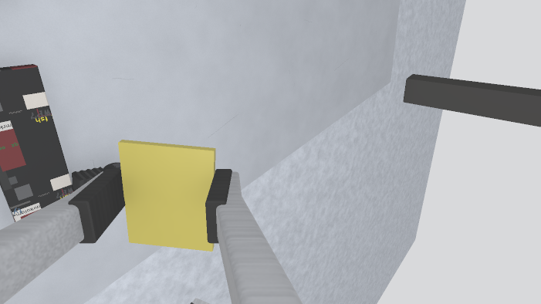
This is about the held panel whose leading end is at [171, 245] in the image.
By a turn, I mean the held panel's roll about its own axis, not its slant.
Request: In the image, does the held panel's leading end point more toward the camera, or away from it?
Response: away
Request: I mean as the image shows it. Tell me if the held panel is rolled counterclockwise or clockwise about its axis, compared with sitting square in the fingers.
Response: clockwise
